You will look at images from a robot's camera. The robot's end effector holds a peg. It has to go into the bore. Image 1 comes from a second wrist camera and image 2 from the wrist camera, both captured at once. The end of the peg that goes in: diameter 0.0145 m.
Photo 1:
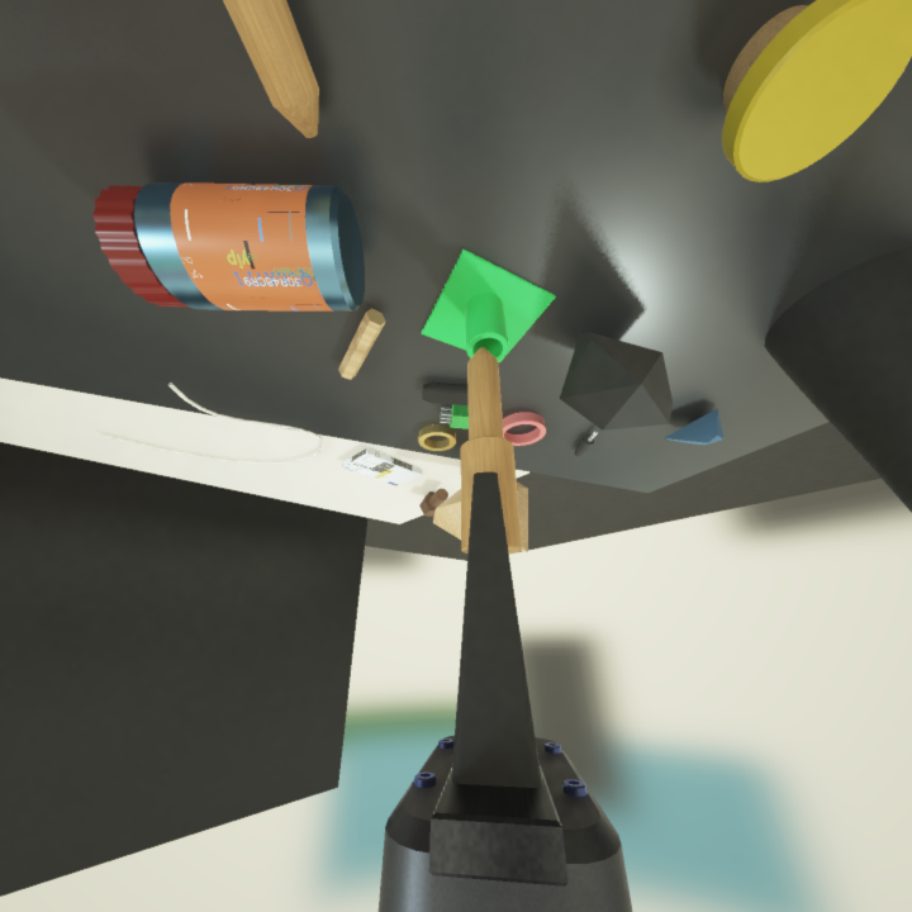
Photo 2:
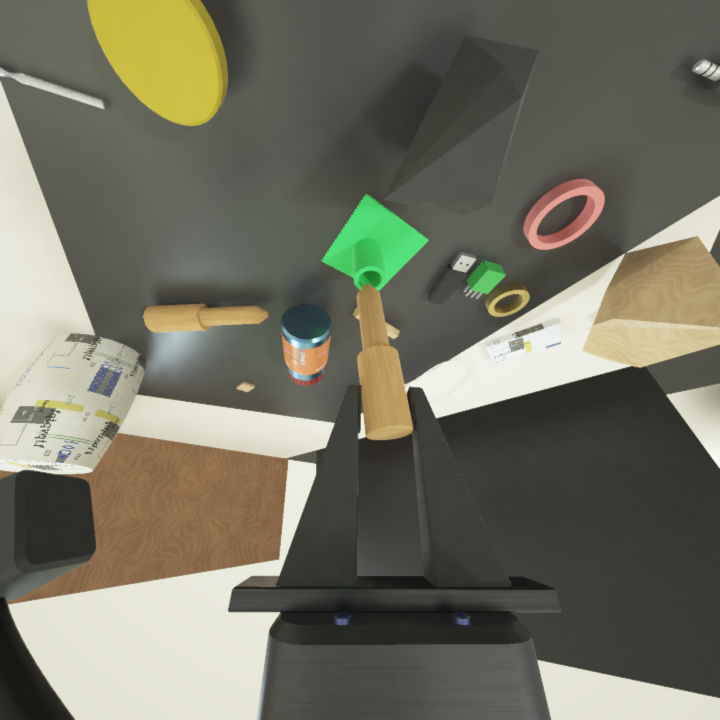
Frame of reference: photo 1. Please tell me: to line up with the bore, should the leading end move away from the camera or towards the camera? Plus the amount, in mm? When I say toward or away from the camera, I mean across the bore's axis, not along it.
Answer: 2.1 mm away

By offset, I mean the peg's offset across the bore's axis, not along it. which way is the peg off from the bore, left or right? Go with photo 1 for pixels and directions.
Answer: left

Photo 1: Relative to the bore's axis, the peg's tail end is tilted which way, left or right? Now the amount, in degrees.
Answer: 1° left

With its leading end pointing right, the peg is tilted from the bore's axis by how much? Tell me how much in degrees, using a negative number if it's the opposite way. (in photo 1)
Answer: 1

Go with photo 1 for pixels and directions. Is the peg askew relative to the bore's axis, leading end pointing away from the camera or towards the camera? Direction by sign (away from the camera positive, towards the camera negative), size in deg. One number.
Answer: -3
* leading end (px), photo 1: [482, 350]
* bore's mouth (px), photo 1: [487, 349]
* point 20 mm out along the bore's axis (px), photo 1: [490, 381]
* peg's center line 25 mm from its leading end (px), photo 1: [484, 394]
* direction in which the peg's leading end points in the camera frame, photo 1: [0.00, -0.91, 0.42]
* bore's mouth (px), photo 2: [370, 280]
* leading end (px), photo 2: [366, 286]
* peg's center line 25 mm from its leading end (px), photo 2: [371, 316]
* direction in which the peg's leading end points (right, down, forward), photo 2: [-0.10, -0.86, 0.51]
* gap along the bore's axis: 2.3 mm
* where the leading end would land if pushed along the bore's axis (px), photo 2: [366, 283]
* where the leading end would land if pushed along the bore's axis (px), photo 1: [481, 347]

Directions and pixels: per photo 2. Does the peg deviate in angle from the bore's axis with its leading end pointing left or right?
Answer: left

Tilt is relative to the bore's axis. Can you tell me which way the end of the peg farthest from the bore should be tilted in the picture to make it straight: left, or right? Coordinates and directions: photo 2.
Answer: Left
